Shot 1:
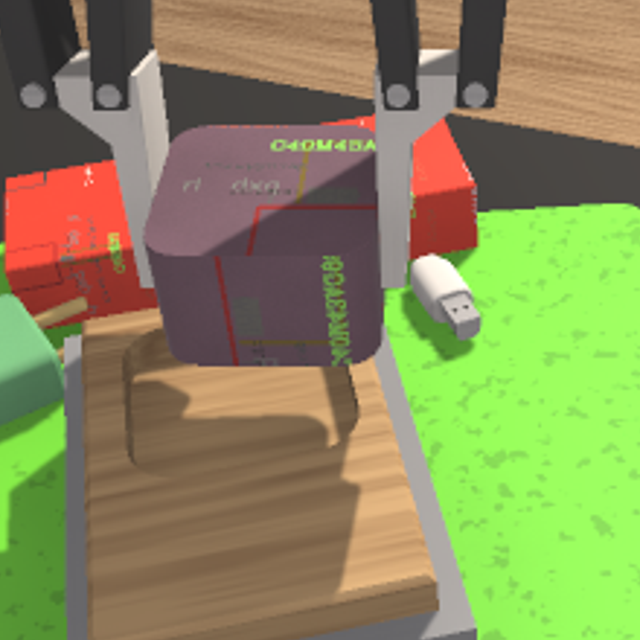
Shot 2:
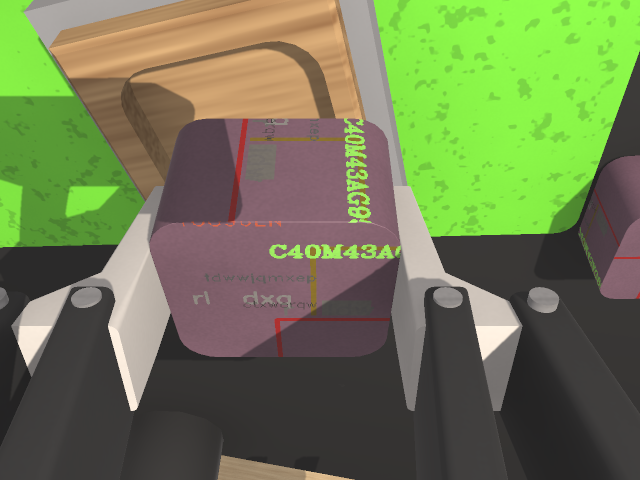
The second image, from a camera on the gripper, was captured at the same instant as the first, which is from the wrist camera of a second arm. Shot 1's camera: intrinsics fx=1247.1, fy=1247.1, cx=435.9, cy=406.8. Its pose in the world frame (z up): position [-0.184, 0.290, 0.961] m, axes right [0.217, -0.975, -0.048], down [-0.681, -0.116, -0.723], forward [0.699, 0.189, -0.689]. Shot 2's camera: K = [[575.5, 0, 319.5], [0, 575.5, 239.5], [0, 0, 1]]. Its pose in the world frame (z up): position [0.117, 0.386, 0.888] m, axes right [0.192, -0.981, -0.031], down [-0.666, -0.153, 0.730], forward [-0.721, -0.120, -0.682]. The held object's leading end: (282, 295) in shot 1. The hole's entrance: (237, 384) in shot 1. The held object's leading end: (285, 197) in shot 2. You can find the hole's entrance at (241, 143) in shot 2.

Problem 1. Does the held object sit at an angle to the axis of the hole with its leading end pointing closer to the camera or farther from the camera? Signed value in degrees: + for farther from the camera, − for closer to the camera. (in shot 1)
2
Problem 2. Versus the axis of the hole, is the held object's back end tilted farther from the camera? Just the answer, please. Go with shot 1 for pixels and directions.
no
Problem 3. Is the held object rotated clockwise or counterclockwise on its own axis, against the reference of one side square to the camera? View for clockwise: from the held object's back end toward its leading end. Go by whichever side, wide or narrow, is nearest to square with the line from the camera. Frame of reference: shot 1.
clockwise
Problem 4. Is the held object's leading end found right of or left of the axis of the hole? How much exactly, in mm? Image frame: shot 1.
14.1 mm right
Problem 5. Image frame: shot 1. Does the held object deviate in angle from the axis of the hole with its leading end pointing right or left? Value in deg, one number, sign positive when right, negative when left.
-1
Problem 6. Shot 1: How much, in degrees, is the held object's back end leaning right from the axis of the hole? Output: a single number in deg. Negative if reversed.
1
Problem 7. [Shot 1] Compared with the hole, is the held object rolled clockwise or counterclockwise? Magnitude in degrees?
14° clockwise
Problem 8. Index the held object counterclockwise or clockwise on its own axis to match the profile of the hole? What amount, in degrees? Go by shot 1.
14° counterclockwise
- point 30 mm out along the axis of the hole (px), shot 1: (216, 285)
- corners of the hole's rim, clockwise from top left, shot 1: (120, 334), (330, 297), (368, 440), (129, 486)
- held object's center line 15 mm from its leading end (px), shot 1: (275, 242)
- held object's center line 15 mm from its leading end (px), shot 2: (282, 245)
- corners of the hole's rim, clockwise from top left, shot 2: (103, 78), (312, 31), (357, 198), (190, 225)
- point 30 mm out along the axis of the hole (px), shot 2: (226, 221)
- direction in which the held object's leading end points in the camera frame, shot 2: [0.00, -0.75, 0.66]
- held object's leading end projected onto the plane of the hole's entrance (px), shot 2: (292, 136)
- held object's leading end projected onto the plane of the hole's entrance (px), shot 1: (296, 375)
